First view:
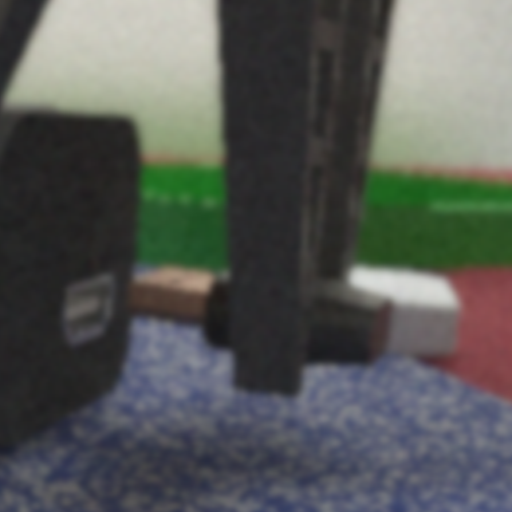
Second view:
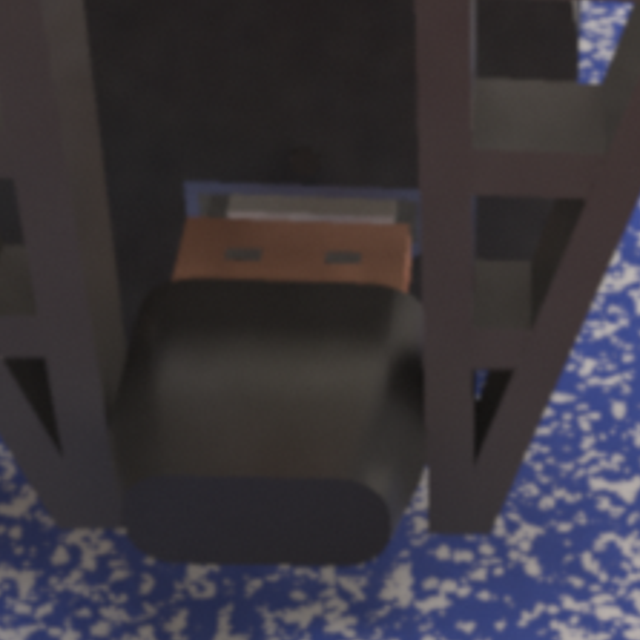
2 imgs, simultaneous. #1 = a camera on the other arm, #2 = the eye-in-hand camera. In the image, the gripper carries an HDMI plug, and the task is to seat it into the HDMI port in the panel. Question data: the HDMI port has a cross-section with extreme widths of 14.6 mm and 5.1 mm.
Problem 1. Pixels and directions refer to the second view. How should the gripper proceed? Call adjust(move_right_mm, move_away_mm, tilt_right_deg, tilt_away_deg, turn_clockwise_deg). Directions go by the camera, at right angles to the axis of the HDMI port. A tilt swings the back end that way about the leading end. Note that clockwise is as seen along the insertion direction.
adjust(0.4, 2.5, 0, -3, 0)
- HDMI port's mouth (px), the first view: [88, 309]
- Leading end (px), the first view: [145, 293]
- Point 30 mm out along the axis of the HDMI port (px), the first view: [349, 337]
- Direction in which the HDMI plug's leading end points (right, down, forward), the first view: [-0.94, -0.14, 0.30]
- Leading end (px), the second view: [301, 247]
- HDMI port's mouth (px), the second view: [310, 229]
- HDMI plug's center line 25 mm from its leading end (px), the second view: [261, 500]
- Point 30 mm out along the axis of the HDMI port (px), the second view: [265, 499]
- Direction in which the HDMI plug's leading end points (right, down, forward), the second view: [-0.08, -0.68, 0.73]
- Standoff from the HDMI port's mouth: 6.6 mm
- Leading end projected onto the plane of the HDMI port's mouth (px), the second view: [310, 196]
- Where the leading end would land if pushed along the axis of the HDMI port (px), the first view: [90, 287]
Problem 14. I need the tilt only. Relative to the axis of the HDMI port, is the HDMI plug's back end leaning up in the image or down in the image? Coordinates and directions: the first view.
Down
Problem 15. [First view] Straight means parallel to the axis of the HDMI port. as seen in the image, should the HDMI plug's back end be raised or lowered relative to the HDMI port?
it should be raised.
